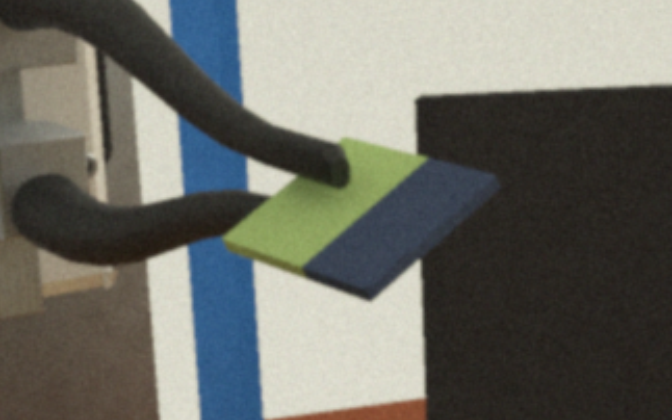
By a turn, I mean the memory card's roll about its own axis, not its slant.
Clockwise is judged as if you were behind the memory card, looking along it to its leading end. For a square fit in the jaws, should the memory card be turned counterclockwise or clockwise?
Counterclockwise
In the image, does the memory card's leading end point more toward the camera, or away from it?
Toward
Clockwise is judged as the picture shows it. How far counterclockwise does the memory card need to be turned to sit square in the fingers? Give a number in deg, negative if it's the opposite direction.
-27
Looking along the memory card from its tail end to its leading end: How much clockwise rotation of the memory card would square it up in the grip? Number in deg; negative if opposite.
-27
